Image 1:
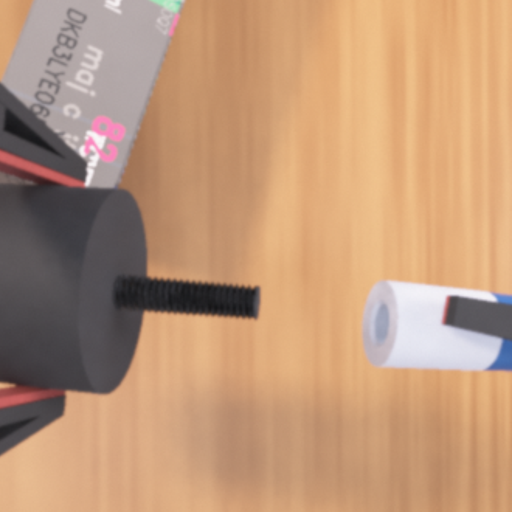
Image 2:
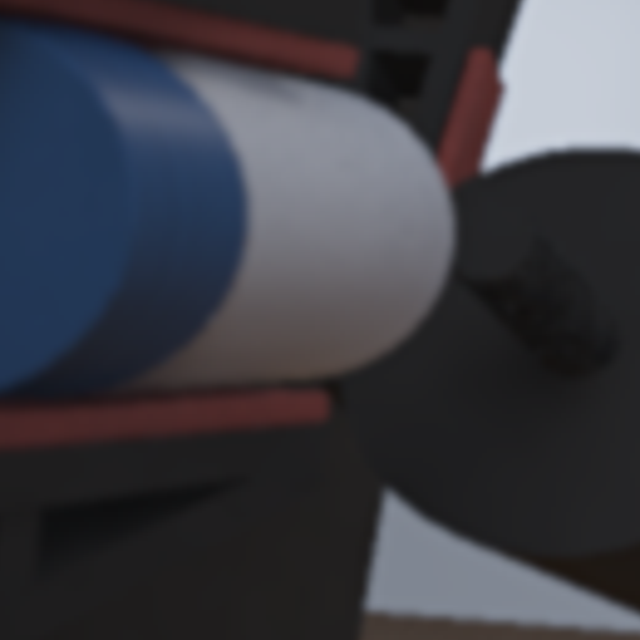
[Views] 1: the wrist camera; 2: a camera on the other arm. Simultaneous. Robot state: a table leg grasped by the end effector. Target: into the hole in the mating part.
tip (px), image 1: [258, 303]
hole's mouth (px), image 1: [379, 323]
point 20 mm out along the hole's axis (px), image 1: [270, 315]
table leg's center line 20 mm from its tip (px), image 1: [127, 292]
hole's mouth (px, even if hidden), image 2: [294, 231]
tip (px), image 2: [487, 239]
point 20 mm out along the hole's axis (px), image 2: [442, 242]
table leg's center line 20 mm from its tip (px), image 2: [575, 337]
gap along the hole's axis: 22.1 mm
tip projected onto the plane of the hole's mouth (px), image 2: [332, 227]
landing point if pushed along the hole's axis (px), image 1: [381, 313]
